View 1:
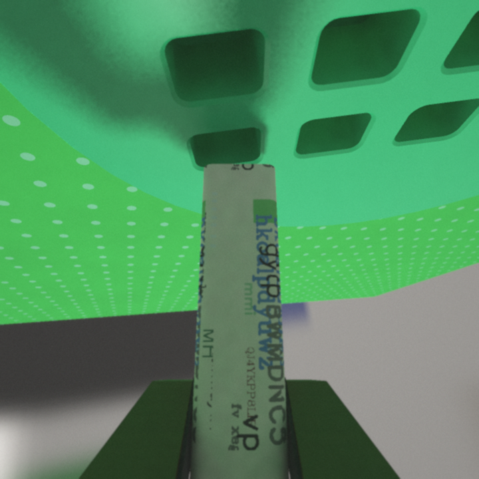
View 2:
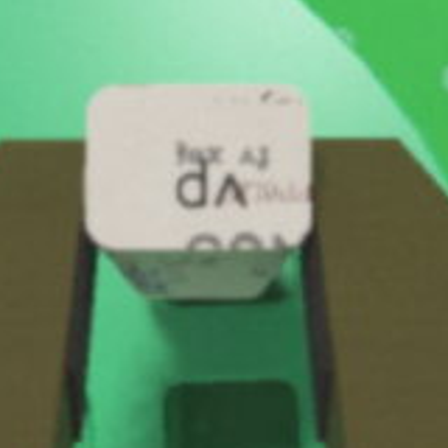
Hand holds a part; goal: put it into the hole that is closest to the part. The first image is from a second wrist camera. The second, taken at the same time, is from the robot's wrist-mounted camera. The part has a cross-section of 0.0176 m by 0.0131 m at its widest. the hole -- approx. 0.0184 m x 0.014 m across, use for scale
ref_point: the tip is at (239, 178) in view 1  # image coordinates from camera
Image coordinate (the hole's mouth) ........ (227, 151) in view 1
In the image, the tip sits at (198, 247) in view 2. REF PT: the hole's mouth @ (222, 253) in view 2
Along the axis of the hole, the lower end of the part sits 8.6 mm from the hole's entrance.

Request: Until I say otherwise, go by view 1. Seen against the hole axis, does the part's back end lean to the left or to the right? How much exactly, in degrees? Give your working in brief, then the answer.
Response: Tip at (239, 178)
50 mm back along its center line: (239, 392)
If it were straight, that would be at (271, 391)
The difference has a component of 32.4 px to the left
At about 4.97 px/mm, that's 32.4 / 4.97 = 6.5 mm
Its back end leans asin(6.5 / 50) = 7° that way, so its tip points to the right
=> left, 7 deg
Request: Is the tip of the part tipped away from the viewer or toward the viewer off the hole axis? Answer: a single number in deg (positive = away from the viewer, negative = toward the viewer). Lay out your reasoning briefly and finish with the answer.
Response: If it were straight, the part would be seen about 57° from end-on
It's seen about 59° from end-on
Its back end leans 59 - 57 = 2° away from the viewer, so its tip points toward the viewer
=> -2
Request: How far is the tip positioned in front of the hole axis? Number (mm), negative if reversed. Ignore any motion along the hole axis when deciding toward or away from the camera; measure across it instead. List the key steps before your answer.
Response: Tip at (239, 178), hole at (227, 151)
Gap along the axis ≈ 8.6 mm
Pushed straight in, it lands at (235, 151)
Its miss has a component of 1.3 px away from the viewer
Scale that way ≈ 2.38 px/mm
Offset = 1.3 / 2.38 = 0.5 mm
=> -0.5
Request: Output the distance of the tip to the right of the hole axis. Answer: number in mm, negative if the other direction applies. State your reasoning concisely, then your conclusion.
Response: Tip at (239, 178), hole at (227, 151)
Gap along the axis ≈ 8.6 mm
Pushed straight in, it lands at (235, 151)
Its miss has a component of 8.1 px to the right
Scale that way ≈ 3.72 px/mm
Offset = 8.1 / 3.72 = 2.2 mm
=> 2.2
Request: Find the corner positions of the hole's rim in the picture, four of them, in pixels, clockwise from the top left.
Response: (187, 138), (262, 128), (260, 162), (197, 170)
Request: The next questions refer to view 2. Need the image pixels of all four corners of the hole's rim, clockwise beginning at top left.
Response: (153, 206), (288, 199), (293, 302), (157, 308)
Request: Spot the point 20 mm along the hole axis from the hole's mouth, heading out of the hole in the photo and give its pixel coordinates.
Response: (204, 244)
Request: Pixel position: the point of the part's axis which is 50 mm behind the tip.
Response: (198, 194)
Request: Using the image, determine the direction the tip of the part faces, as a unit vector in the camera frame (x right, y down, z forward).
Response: [0.02, 0.14, 0.99]
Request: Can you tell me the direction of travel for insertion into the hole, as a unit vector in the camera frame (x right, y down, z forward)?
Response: [0.15, 0.10, 0.98]
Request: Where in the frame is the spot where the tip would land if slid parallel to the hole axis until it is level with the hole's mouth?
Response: (206, 251)
